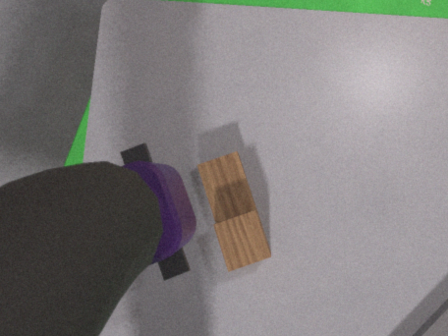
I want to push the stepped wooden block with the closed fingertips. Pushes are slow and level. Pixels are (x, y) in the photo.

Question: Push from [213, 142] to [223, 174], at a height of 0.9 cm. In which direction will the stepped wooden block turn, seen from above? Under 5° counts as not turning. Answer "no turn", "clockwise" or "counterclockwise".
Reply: no turn
